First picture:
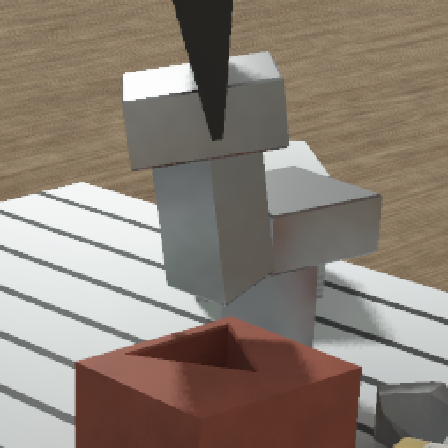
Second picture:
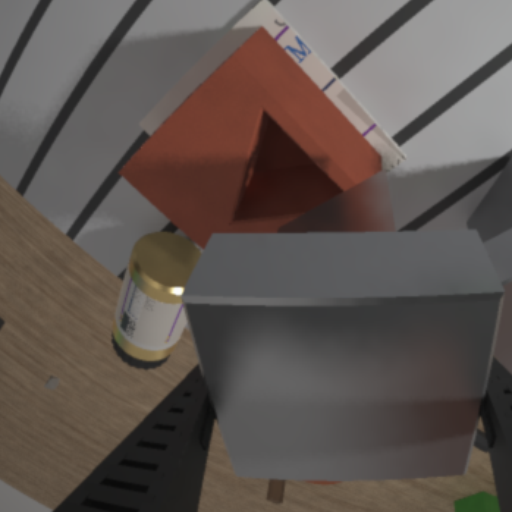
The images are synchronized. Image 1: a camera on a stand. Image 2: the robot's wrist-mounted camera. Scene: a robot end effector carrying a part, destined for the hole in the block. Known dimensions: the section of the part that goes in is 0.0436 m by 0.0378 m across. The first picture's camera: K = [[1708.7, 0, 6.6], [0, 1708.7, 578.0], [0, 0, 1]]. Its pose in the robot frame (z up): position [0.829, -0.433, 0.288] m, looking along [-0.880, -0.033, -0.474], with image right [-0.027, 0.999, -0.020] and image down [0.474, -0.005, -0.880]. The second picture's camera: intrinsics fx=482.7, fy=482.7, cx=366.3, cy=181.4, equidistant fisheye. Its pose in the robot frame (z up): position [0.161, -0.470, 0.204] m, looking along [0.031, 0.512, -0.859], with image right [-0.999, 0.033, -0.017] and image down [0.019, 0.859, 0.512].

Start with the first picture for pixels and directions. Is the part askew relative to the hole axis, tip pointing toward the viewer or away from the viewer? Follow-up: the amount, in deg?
2° toward

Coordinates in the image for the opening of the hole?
(204,349)

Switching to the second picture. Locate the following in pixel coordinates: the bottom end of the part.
(349,225)

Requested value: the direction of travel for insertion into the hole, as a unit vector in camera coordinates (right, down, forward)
[0.02, -0.51, 0.86]

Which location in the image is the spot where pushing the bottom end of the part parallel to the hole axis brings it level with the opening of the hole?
(351,201)

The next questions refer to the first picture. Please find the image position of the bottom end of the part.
(222,289)

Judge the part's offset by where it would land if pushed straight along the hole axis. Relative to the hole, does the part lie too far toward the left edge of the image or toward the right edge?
It lies too far toward the right edge.

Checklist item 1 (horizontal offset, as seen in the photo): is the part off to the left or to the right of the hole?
Right

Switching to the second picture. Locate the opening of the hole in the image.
(283,183)

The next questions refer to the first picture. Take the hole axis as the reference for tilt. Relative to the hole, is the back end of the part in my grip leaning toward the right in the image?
No

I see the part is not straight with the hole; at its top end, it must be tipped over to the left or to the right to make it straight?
It must be tipped to the right.

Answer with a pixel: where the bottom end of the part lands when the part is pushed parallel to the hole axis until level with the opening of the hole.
(220,326)

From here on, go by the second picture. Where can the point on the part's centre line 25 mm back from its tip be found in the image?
(348,263)

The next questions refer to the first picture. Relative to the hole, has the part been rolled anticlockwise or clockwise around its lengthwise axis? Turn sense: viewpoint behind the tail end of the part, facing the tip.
clockwise

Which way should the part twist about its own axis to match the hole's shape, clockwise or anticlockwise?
anticlockwise

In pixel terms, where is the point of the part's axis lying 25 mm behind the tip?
(215,227)

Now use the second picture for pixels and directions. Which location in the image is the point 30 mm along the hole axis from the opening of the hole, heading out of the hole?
(268,230)

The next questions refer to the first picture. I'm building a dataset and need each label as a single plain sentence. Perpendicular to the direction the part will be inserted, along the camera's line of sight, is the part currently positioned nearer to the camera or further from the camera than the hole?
It is positioned further from the camera.

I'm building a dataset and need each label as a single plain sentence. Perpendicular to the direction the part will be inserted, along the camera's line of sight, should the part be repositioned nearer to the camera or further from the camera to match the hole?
It should be repositioned nearer to the camera.

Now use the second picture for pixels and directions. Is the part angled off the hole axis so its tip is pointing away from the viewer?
yes

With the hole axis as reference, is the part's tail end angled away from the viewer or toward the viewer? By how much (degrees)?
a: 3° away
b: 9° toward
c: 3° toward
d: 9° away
b

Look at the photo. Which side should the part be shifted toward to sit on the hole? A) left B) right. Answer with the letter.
A
